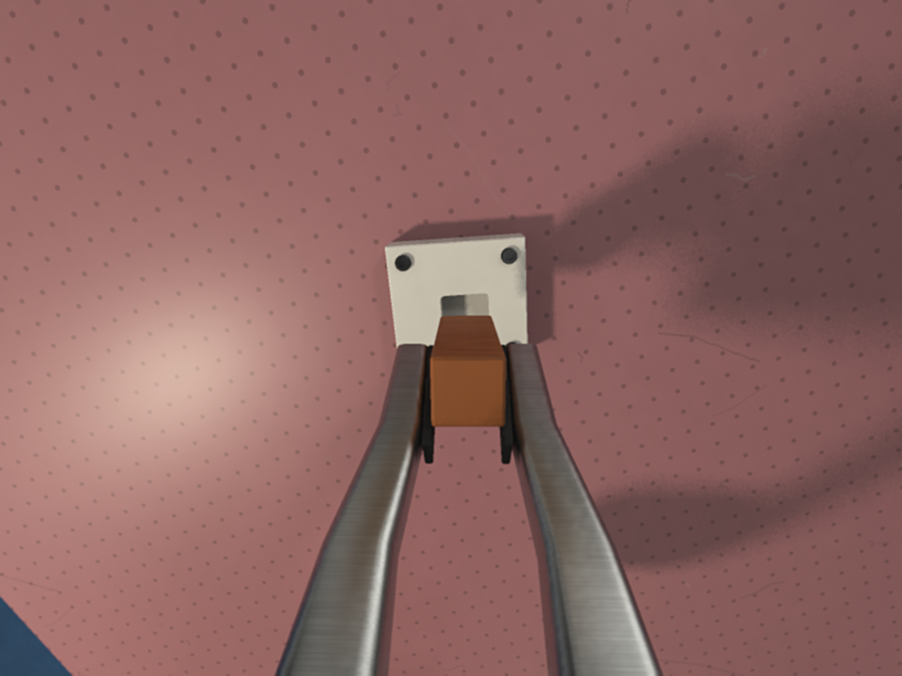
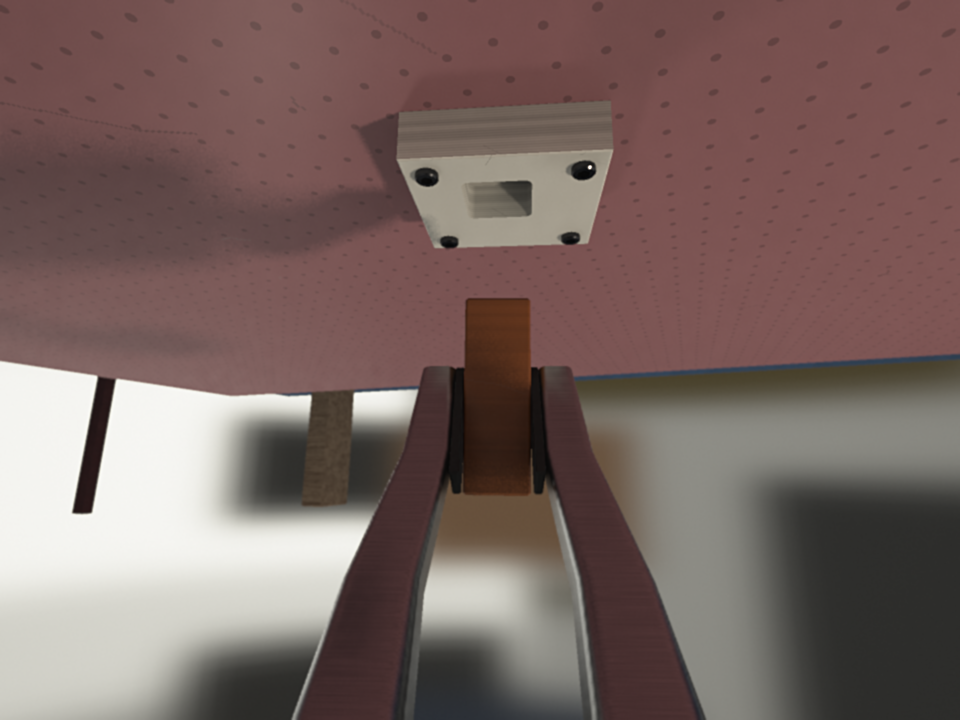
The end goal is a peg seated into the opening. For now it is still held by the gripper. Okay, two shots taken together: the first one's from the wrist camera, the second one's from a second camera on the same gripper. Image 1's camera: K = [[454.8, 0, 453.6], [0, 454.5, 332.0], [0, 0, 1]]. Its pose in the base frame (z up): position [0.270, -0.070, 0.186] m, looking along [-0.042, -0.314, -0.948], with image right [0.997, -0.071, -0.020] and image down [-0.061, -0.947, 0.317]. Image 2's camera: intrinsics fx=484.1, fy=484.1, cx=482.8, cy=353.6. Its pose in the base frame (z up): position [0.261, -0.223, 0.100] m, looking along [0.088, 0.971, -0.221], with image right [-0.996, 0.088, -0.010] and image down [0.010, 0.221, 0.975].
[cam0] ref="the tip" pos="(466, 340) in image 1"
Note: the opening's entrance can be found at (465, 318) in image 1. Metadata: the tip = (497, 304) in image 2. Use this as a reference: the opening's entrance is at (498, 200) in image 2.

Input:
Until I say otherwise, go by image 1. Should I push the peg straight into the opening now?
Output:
Not yet. Tilt the peg's rear end 5.5° away from the camera, pivoting on its tip. Roll it 3.5° counterclockwise, as seen from its rear end. Move the peg 1.3 mm away from the camera. Then slide it straight in.
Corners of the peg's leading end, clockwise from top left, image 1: (442, 317), (489, 317), (489, 362), (443, 362)
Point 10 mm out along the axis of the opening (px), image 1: (466, 327)
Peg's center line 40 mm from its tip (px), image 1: (467, 388)
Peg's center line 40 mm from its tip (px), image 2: (496, 477)
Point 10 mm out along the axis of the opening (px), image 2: (498, 238)
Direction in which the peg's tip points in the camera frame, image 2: [0.01, -0.99, 0.13]
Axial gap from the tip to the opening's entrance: 26.4 mm
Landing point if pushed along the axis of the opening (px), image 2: (498, 203)
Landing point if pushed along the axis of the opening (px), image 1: (465, 314)
